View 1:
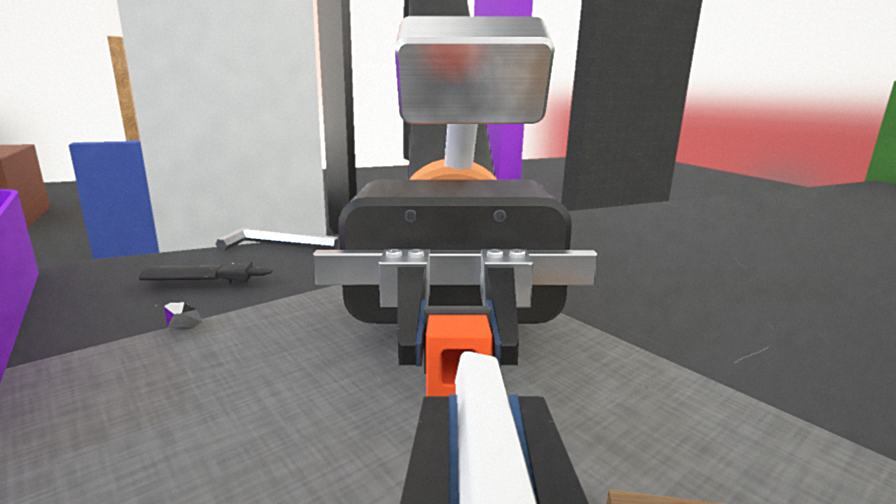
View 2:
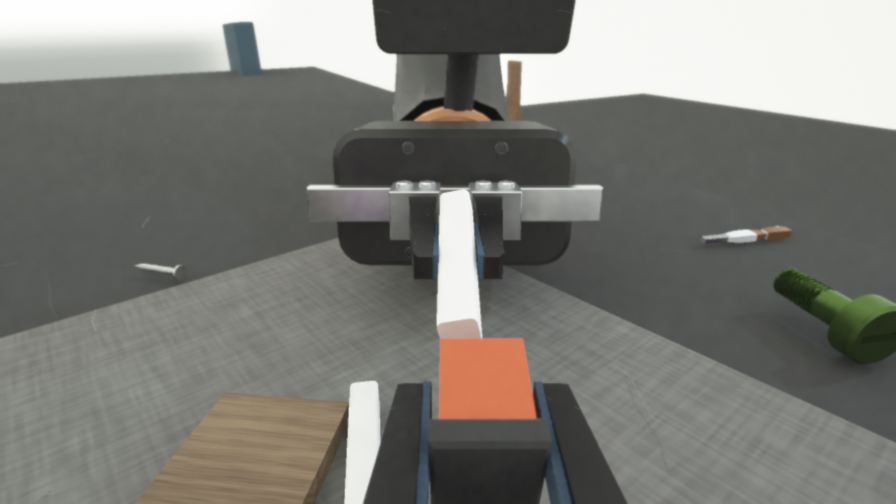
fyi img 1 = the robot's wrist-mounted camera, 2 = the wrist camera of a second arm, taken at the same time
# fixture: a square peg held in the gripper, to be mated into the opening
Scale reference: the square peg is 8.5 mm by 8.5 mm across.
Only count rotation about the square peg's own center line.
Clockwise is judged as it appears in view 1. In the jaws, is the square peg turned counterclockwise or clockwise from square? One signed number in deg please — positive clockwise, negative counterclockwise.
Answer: 12

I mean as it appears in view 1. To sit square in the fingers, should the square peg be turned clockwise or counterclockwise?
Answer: counterclockwise

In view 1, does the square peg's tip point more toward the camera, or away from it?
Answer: away
